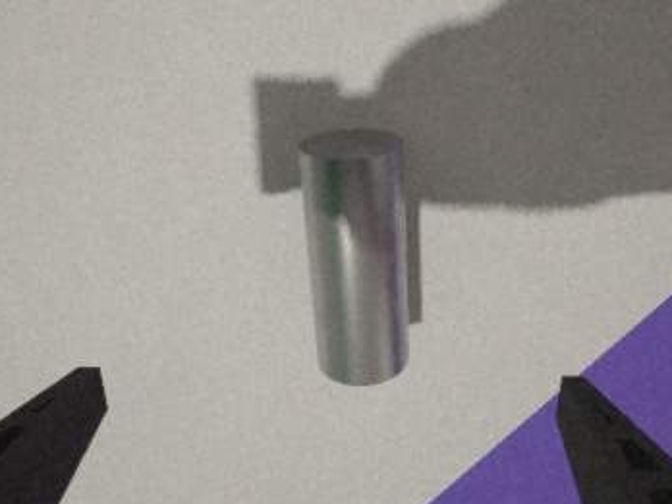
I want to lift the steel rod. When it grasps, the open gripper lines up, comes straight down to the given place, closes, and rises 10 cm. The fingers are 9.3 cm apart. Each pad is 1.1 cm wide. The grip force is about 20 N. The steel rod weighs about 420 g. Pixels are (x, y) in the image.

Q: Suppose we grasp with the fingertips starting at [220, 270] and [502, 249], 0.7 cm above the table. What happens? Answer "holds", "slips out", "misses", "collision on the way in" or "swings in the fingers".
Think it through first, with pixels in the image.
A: Way in: clear.
The fingers overlap it by 2.4 cm from their tips.
Width at the pads: 3.0 cm
Once gripped, the pads press on it head-on.
Weight: about 420 g
Center of mass: [357, 257], 0.5 cm horizontally from the middle of where it's gripped
The pads can hold that.
Answer: holds
